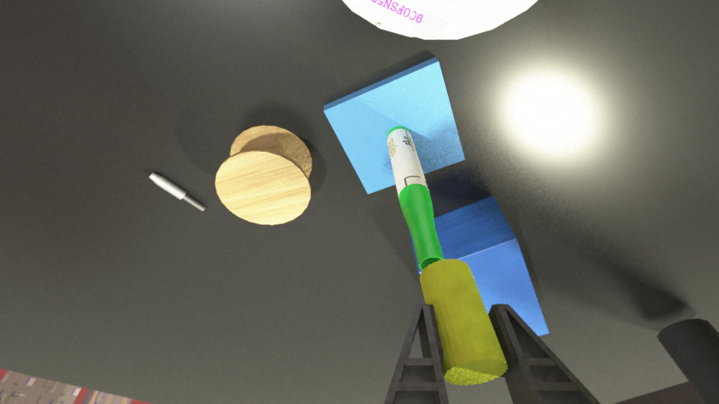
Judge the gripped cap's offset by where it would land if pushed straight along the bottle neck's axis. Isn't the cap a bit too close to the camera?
Yes
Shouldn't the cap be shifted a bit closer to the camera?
No
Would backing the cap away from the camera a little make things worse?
No
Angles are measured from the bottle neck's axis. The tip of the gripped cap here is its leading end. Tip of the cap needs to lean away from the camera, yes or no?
Yes
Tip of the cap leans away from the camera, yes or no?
No
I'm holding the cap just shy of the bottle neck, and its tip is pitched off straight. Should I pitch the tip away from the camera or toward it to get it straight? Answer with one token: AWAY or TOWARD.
AWAY
